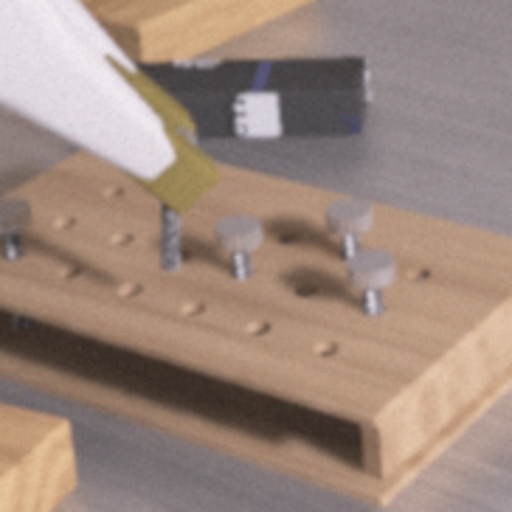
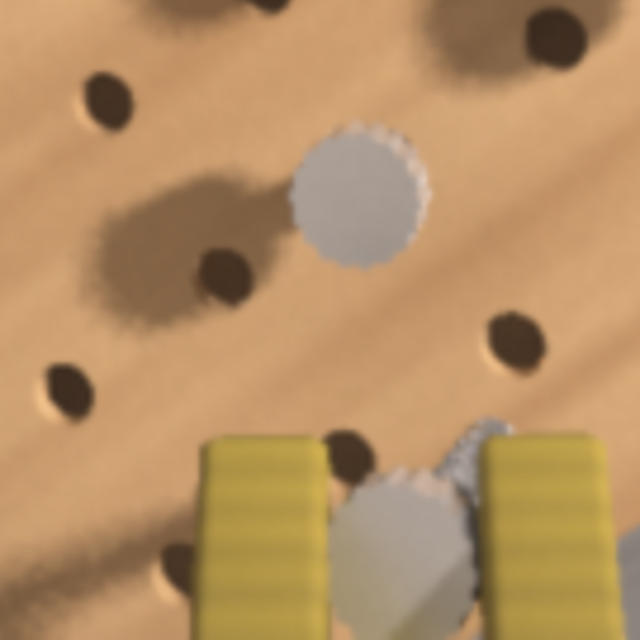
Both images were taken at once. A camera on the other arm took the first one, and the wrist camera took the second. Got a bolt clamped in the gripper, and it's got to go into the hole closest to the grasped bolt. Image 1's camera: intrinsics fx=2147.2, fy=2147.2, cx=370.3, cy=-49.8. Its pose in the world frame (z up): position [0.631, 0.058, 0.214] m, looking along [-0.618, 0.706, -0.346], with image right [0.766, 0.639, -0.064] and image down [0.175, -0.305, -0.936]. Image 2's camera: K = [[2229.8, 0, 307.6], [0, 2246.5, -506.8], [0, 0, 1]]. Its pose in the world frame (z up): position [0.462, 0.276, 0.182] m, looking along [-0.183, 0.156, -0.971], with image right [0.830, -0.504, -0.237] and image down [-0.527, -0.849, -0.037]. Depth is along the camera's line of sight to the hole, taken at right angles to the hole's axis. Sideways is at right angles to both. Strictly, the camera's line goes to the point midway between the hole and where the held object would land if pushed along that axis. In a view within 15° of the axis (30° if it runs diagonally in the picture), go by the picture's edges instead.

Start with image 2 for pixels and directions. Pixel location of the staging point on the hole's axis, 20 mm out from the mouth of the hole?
(451, 486)
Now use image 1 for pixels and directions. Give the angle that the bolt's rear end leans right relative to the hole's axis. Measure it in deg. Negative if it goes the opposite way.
6
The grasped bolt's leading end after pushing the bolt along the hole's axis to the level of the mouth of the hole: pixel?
(175, 312)
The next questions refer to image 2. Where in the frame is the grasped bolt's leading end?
(492, 446)
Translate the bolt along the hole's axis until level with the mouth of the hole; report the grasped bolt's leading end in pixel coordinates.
(513, 395)
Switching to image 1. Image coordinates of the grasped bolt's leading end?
(170, 267)
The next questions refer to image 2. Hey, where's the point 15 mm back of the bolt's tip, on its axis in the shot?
(426, 530)
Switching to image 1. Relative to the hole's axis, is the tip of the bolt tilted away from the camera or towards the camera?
Towards
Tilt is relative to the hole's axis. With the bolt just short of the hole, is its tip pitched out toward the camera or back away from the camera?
Out toward the camera
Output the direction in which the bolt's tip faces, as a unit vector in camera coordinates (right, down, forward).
[-0.02, 0.96, 0.27]
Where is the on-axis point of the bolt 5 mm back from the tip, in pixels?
(170, 236)
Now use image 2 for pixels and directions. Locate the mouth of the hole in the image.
(513, 345)
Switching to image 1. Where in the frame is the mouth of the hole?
(193, 308)
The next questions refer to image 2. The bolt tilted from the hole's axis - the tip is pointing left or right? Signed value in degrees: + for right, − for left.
5
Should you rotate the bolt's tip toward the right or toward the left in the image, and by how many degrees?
Toward the left, 5°
